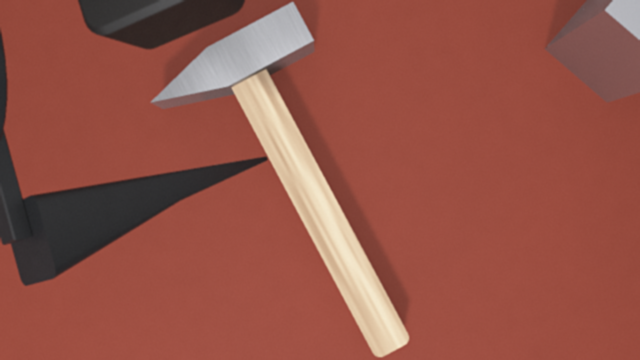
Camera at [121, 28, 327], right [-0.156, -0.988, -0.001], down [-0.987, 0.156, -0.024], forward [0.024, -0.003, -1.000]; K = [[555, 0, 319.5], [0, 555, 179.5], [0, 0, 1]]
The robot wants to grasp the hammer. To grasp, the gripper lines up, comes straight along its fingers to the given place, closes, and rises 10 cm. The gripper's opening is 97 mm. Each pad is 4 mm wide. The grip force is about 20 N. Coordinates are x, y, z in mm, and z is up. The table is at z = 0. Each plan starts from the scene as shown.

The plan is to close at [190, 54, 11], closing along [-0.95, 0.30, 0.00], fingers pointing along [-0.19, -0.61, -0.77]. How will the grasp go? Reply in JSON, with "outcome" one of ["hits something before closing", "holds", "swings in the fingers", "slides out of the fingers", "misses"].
{"outcome": "holds"}

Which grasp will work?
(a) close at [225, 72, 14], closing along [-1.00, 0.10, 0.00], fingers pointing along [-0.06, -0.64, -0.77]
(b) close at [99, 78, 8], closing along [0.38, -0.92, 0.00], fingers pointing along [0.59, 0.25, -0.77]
(a)
